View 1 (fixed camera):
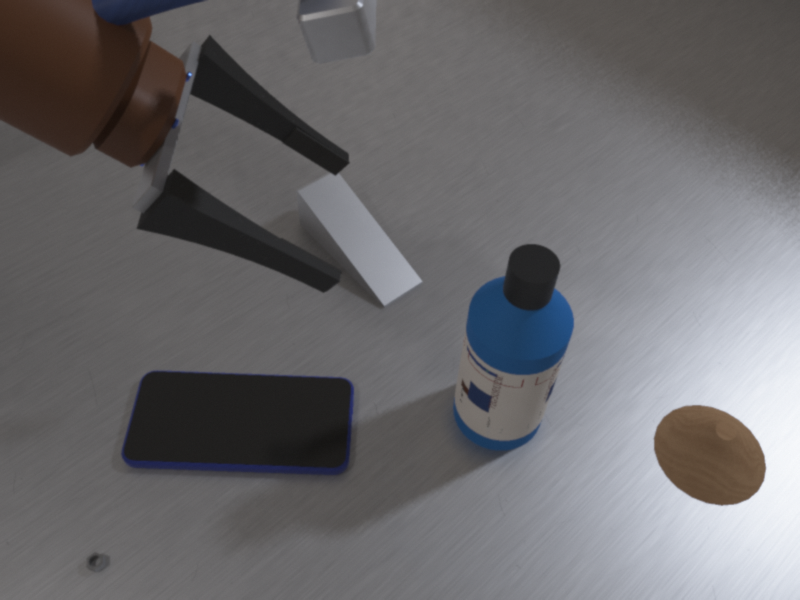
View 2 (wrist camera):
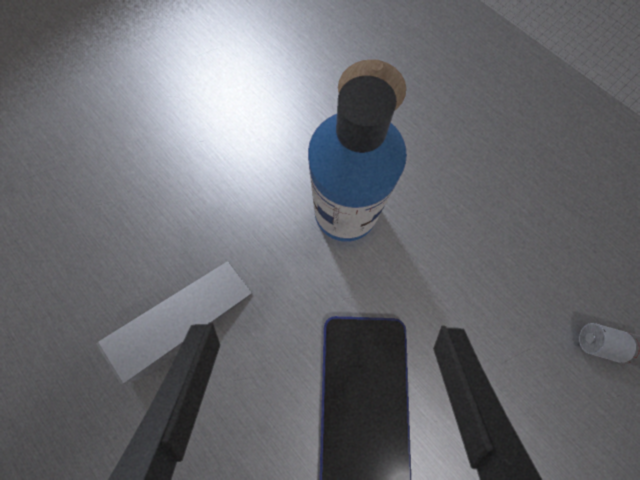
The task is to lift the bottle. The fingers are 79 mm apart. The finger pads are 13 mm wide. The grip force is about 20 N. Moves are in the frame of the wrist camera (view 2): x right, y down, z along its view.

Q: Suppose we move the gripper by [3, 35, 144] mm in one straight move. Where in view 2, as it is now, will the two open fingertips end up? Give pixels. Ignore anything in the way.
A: [279, 322] and [373, 323]

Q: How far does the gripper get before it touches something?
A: All the way
